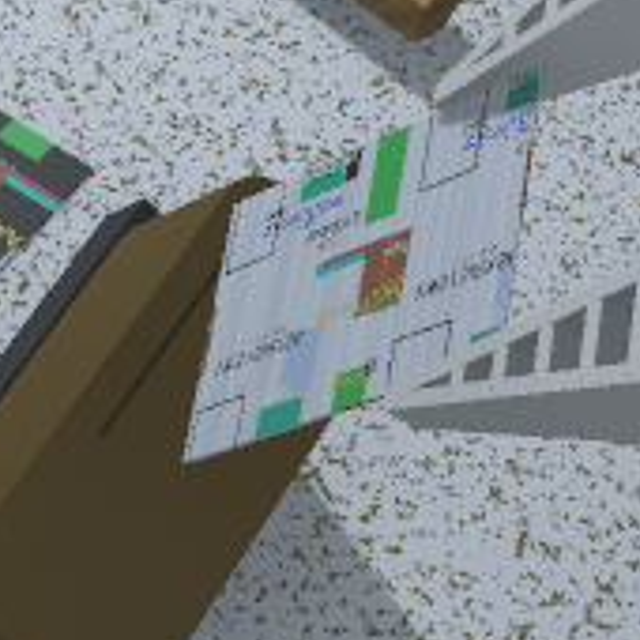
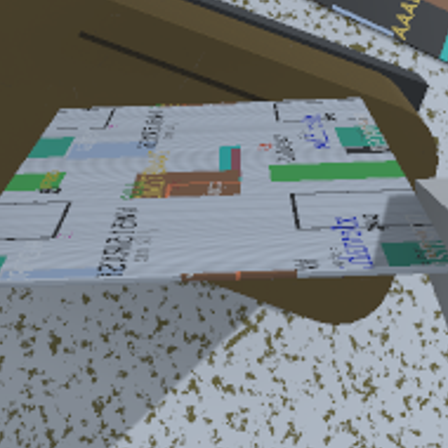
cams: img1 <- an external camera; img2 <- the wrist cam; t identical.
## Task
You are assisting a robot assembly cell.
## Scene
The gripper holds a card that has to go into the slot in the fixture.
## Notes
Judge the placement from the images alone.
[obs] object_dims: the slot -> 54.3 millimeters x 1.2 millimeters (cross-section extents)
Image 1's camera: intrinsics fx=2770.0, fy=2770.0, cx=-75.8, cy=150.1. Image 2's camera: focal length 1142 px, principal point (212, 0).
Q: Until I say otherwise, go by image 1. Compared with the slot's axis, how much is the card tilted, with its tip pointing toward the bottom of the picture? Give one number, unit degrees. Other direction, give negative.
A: 0
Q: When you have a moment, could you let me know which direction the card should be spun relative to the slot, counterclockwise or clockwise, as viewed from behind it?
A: Clockwise
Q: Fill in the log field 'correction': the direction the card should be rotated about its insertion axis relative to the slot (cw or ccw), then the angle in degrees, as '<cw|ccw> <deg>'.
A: cw 23
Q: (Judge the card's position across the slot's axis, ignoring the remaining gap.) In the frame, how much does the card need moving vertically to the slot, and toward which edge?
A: 1.9 mm, toward the top edge
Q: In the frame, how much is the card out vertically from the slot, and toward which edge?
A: 1.9 mm, toward the bottom edge
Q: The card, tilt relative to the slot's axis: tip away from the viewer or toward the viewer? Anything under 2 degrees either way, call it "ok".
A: ok
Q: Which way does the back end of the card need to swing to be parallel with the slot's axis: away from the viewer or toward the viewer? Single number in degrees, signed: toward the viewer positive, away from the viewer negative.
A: 0
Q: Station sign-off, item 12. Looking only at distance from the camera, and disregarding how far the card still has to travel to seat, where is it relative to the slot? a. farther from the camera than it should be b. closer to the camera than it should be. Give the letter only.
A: a
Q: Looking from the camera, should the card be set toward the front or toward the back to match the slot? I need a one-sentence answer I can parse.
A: It should be set toward the front.
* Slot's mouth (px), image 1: (170, 337)
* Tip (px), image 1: (210, 331)
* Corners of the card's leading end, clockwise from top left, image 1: (232, 211), (236, 213), (186, 458), (182, 456)
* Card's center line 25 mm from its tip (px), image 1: (292, 299)
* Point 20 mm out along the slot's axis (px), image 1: (233, 311)
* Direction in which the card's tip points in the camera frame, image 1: [-0.50, 0.29, 0.81]
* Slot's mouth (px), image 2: (214, 83)
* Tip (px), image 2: (210, 105)
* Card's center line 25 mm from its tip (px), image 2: (207, 138)
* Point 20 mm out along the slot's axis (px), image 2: (213, 106)
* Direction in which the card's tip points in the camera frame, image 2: [0.01, -0.12, 0.99]
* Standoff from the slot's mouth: 1.03 cm
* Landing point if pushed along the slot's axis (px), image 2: (211, 94)
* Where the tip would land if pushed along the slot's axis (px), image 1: (178, 344)
